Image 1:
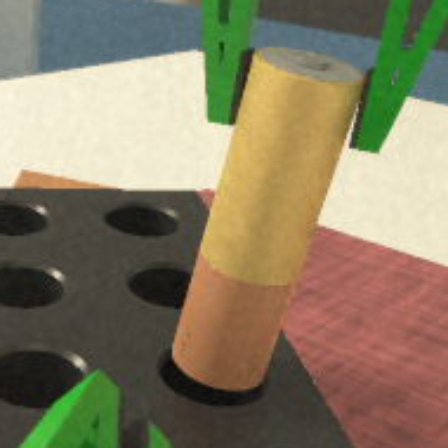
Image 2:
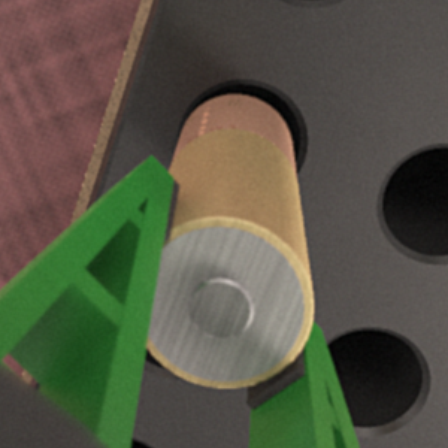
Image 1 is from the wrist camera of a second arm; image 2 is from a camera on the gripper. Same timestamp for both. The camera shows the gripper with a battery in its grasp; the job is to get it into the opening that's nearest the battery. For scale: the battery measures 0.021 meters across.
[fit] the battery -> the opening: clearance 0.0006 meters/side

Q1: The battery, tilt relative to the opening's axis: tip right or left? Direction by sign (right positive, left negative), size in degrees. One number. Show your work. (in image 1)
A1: Tip at (217, 362)
50 mm back along its center line: (280, 160)
If it were straight, that would be at (254, 155)
The difference has a component of 26.8 px right
At about 5.17 px/mm, that's 26.8 / 5.17 = 5.2 mm
Its tail end leans asin(5.2 / 50) = 6° that way, so its tip points left
Answer: -6

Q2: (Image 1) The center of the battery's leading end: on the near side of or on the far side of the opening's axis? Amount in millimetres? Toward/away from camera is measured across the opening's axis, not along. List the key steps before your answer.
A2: Image 1: tip at (217, 362), opening at (212, 372)
Image 2: tip at (235, 149), opening at (242, 142)
Let g be the gap along the axis, d the offset away from image 1's camera, and s the offset to the right in image 1
s ≈ 0.7 mm
In image 1 it looks 2.5 mm out along the axis: 0.83 g + 0.56 d = 2.5
In image 2 it looks -1.5 mm across the axis (right is positive): -0.77 d - 0.63 s = -1.5
Solving: g = 2.1 mm, d = 1.4 mm
Answer: 1.4 mm to the far side
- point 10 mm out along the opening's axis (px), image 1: (218, 335)
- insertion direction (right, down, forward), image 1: [-0.05, 0.89, 0.45]
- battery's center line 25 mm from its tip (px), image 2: (231, 188)
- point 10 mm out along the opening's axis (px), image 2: (245, 159)
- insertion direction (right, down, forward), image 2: [0.06, -0.24, 0.97]
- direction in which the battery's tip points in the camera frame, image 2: [0.14, -0.17, 0.98]
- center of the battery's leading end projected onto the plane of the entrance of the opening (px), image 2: (234, 145)
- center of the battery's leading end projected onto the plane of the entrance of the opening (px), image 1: (216, 370)
